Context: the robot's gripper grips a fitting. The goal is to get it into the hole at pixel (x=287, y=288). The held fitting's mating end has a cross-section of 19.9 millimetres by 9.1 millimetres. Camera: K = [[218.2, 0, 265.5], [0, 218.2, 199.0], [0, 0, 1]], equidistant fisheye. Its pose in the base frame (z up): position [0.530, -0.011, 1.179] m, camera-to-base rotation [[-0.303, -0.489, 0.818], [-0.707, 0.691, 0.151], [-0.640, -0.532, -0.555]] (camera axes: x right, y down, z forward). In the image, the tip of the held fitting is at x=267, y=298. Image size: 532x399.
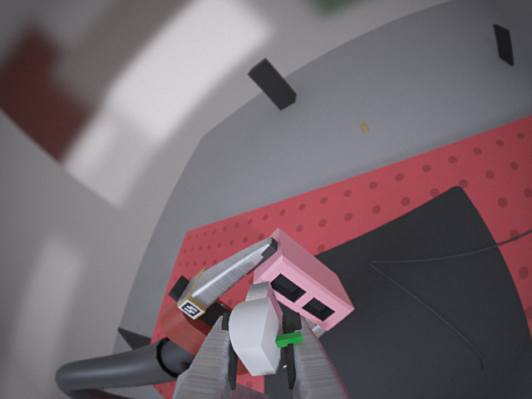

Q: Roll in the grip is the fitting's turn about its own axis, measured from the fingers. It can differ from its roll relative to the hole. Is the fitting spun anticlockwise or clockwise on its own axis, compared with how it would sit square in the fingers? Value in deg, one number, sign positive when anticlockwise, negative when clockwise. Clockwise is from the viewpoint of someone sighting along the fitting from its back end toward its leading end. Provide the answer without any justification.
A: +19
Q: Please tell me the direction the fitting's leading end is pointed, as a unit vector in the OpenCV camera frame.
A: [0.10, -0.19, 0.98]
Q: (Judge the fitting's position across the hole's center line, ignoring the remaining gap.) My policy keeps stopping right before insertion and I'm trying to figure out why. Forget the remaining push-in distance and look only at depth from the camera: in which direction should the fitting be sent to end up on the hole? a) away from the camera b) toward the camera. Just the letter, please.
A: a
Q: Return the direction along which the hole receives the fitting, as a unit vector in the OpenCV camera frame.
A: [0.01, -0.21, 0.98]
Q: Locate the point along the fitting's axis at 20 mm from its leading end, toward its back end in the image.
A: x=262, y=327
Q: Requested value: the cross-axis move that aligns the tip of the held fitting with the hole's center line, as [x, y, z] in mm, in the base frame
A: [-8.5, 1.8, -17.6]
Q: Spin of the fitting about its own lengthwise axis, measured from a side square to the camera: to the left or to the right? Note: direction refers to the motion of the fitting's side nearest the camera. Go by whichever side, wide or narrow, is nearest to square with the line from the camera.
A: left
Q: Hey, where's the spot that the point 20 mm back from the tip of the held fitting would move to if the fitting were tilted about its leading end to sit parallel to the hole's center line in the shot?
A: x=266, y=328
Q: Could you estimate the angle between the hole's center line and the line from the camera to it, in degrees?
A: 36
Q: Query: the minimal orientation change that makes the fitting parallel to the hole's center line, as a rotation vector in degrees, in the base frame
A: [1, -4, 3]
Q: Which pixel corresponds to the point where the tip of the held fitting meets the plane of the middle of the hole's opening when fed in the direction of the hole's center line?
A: x=267, y=268
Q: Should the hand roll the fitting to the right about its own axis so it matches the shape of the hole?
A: no
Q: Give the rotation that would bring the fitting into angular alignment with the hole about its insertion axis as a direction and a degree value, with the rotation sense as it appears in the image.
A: anticlockwise 30 deg
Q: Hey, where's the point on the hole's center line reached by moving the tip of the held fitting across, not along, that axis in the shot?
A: x=291, y=320
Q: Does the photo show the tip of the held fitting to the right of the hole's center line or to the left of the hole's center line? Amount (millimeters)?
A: 11.2 mm left
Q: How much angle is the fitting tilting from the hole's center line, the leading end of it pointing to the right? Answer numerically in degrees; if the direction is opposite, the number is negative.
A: +5
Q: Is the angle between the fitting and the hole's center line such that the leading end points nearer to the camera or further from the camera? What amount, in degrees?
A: 2° further
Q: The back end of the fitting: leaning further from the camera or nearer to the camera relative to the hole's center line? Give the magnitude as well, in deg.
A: 2° nearer
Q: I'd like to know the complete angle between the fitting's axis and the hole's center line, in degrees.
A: 5
